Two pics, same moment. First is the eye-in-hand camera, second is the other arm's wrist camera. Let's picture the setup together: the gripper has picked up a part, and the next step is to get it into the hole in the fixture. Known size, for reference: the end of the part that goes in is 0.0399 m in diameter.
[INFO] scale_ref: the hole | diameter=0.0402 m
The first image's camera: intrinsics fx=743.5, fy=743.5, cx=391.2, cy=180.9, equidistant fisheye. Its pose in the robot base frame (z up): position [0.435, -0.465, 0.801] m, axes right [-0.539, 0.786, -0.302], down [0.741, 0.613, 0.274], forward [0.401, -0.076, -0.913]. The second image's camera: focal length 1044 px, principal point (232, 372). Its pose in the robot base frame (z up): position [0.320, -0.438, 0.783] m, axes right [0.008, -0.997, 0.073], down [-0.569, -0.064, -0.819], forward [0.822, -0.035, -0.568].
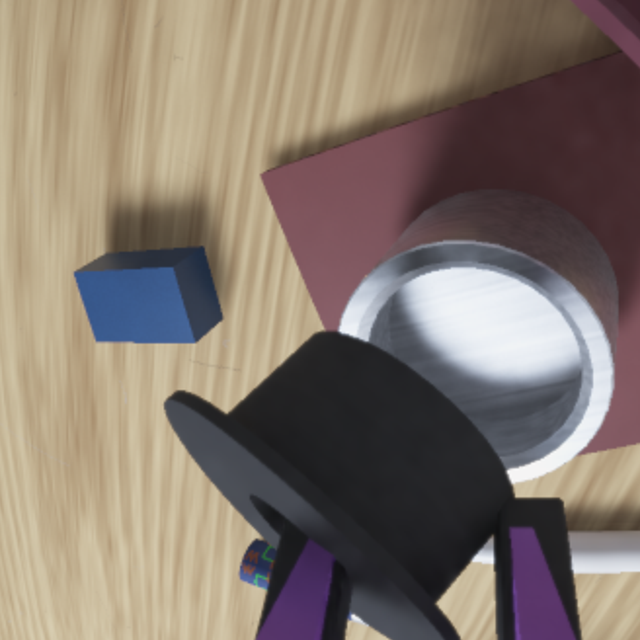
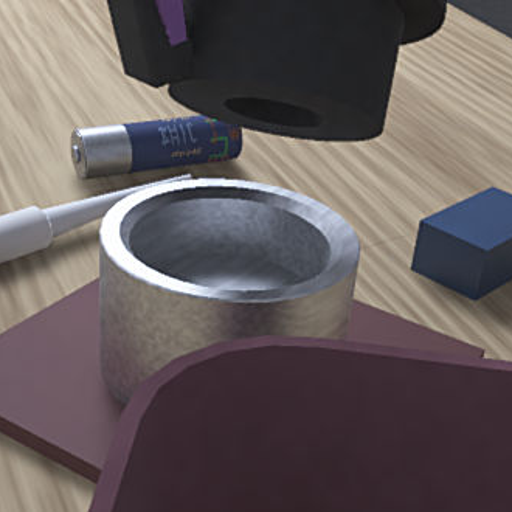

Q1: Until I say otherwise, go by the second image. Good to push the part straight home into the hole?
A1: No. Swing the part's tail end 5.7 degrees to the left and 32.9 degrees toward the viewer, pivoting on its leading end. Move the part 0.63 cm to the left and 0.07 cm away from the viewer. Then guide it straight in.
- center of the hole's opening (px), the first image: (469, 375)
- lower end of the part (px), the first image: (404, 431)
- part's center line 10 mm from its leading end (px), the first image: (360, 478)
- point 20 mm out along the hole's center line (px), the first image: (442, 438)
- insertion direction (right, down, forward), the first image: [0.30, -0.27, 0.91]
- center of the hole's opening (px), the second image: (230, 233)
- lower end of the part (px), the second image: (274, 113)
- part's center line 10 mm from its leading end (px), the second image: (285, 58)
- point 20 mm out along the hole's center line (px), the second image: (238, 137)
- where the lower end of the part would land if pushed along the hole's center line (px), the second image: (262, 238)
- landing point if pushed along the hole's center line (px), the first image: (445, 350)
